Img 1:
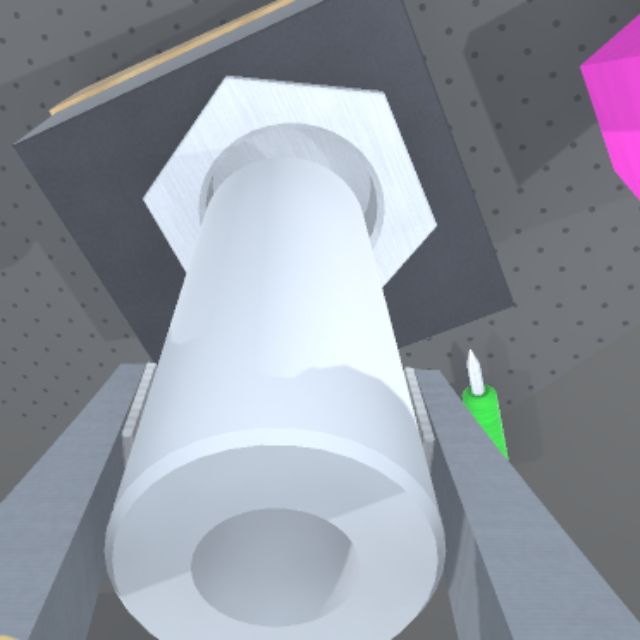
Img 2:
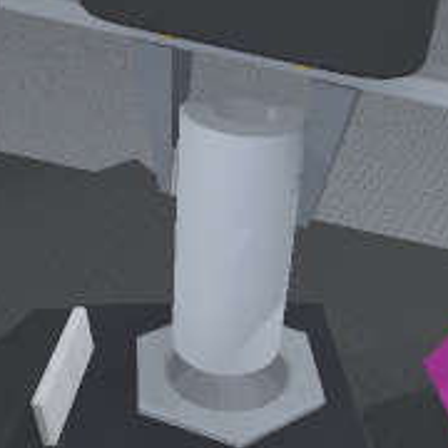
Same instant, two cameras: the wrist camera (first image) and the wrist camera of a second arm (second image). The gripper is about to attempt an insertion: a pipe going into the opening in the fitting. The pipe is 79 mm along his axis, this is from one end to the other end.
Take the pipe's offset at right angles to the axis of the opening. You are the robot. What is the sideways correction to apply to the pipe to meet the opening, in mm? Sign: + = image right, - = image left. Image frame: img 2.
+1.5 mm
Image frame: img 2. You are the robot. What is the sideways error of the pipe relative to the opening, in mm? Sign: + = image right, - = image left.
-1.5 mm
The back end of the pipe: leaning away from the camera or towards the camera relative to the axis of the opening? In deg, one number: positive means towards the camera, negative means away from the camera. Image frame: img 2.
0
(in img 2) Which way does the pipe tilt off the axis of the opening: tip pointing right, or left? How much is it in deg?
0°
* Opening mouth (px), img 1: (291, 213)
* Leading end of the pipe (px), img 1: (284, 233)
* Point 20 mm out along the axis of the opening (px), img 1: (291, 253)
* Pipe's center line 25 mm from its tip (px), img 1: (282, 294)
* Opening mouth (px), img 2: (229, 366)
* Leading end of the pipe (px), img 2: (226, 339)
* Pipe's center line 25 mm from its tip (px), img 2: (231, 276)
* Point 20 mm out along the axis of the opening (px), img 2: (233, 319)
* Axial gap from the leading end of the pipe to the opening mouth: 11.1 mm
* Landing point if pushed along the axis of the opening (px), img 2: (224, 365)
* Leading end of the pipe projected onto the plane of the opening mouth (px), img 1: (284, 213)
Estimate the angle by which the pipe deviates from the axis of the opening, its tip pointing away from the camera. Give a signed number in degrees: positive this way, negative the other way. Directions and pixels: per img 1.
0
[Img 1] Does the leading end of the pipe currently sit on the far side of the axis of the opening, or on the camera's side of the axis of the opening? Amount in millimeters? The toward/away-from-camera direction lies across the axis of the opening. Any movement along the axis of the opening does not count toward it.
0.0 mm
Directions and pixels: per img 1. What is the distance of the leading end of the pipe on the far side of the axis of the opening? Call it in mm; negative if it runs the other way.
0.0
